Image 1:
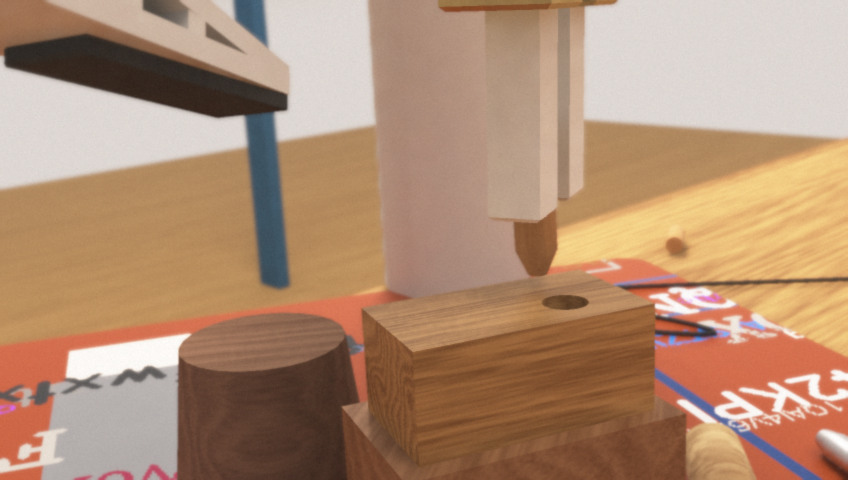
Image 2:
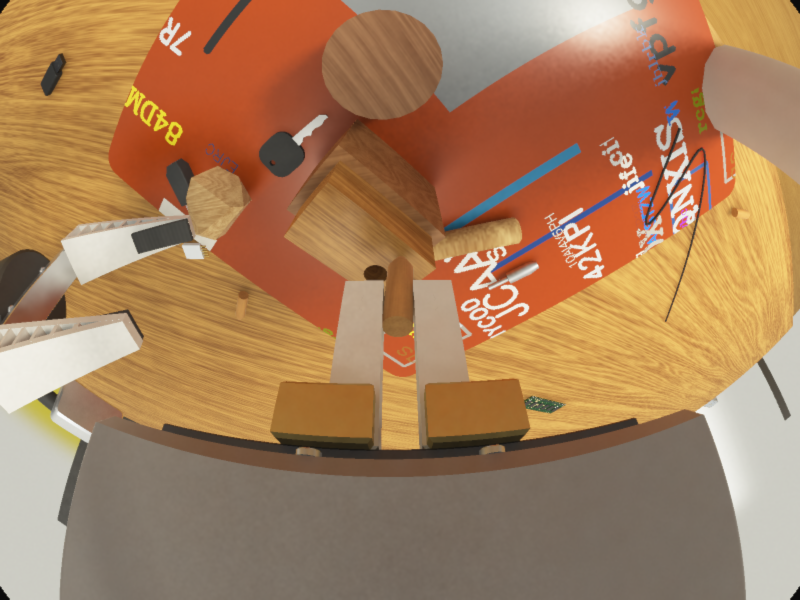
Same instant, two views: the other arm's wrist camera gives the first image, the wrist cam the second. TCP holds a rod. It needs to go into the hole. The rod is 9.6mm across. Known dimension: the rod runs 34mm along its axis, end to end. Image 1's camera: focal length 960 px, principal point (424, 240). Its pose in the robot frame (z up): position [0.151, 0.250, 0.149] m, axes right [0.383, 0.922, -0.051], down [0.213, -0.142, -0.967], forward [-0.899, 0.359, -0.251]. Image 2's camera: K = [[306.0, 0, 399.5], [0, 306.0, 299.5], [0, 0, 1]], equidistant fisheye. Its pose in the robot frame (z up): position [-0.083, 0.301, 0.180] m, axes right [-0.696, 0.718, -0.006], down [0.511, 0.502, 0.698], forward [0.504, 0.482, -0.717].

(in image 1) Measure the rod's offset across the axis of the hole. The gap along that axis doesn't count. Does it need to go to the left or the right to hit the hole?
right
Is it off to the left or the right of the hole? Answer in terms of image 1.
left
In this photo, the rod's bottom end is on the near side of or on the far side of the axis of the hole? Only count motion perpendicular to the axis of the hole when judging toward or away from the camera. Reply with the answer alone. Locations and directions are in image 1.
far side
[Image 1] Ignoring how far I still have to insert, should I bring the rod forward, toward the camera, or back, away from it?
I should bring it forward.
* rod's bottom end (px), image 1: (537, 273)
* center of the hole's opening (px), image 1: (565, 302)
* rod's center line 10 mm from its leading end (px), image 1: (535, 230)
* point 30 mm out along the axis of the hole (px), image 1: (562, 163)
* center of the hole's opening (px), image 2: (375, 274)
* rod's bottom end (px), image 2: (400, 260)
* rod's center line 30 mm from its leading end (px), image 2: (397, 317)
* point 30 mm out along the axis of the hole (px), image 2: (370, 330)
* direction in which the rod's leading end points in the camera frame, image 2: [0.03, -0.68, 0.73]
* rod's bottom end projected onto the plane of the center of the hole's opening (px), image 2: (401, 256)
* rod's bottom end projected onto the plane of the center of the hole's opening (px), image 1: (537, 284)
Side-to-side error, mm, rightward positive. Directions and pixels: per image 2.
10 mm
